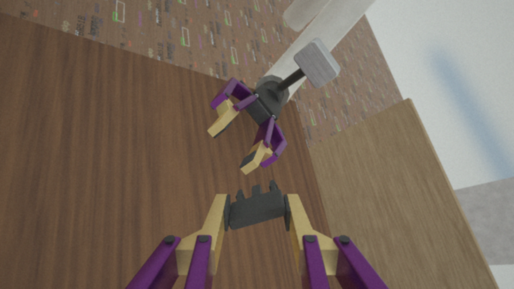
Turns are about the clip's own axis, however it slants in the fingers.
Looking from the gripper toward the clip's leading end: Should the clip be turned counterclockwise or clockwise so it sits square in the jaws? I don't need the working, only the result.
Clockwise
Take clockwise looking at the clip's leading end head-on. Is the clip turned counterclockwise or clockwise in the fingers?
Clockwise
